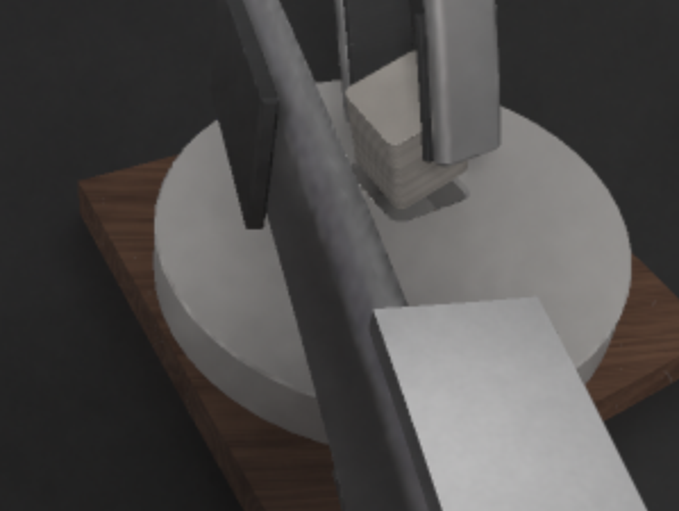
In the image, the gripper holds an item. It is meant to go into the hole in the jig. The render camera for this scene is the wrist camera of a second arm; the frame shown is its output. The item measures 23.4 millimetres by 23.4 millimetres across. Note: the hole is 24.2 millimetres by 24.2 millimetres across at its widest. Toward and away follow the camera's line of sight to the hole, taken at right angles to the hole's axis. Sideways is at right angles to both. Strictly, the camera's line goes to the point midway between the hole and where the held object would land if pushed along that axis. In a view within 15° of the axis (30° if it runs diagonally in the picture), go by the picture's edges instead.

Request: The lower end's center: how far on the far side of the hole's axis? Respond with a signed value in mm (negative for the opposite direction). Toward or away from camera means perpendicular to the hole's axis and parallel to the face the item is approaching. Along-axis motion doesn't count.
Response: 1.1
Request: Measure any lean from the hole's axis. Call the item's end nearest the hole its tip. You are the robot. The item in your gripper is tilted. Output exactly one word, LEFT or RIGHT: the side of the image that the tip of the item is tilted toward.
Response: RIGHT
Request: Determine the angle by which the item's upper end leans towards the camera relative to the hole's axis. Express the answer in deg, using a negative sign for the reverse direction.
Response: 15
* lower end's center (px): (411, 162)
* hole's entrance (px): (409, 181)
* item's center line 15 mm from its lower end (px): (408, 126)
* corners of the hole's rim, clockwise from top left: (348, 167), (420, 143), (469, 194), (395, 221)
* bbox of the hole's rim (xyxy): [348, 143, 469, 221]
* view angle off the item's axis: 38°
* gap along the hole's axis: 5.7 mm
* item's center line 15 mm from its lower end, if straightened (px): (419, 117)
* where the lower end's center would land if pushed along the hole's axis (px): (408, 178)
